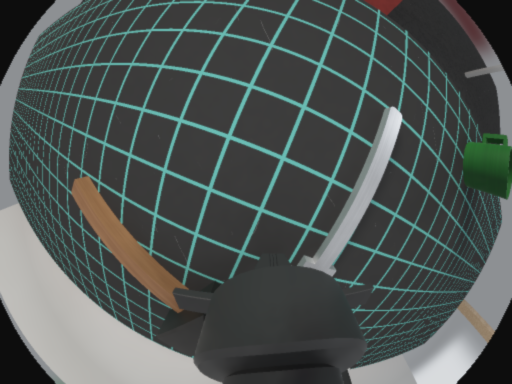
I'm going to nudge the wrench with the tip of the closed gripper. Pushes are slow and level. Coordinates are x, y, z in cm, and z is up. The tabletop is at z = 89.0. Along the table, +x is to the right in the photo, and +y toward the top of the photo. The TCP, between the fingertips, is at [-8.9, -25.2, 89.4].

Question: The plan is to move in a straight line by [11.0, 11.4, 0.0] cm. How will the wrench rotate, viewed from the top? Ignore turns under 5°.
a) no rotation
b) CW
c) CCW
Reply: b

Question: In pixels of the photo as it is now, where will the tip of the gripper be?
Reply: [395, 129]
